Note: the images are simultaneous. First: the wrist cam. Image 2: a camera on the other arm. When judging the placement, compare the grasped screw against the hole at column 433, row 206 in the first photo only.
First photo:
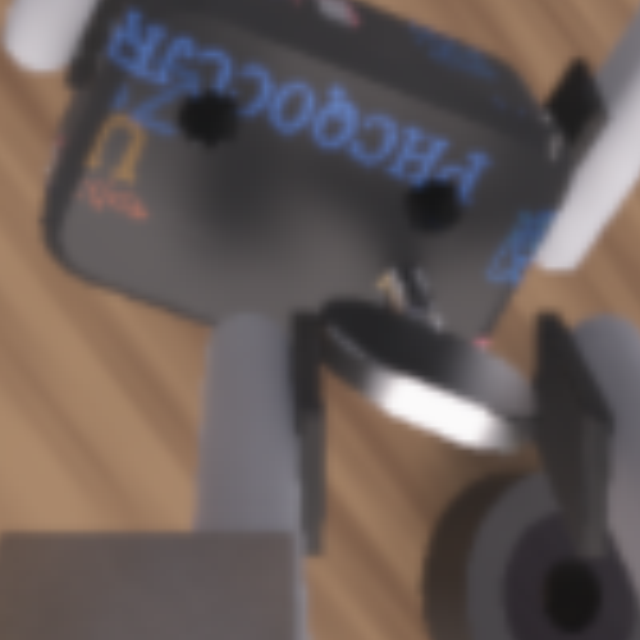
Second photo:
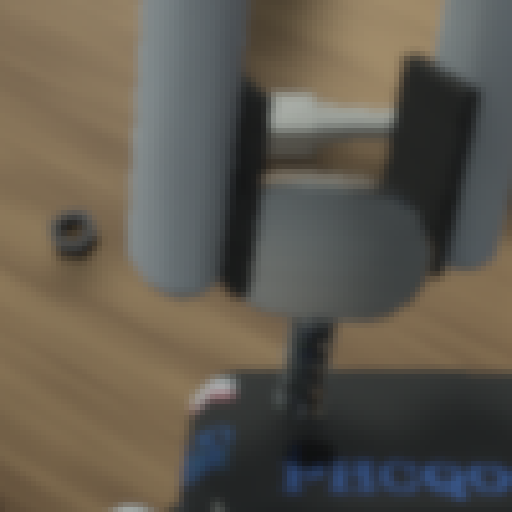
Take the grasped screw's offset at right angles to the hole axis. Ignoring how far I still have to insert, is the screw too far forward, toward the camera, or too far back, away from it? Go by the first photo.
It's too far back.
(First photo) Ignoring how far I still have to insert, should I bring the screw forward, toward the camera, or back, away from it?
I should bring it forward.
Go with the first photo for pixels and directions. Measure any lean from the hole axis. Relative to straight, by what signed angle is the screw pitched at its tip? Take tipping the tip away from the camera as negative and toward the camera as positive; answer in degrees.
-8°
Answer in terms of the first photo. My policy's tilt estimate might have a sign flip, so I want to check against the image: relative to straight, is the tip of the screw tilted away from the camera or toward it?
The tip is tilted away from the camera.
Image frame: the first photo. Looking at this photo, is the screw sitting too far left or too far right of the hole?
It's sitting too far left.
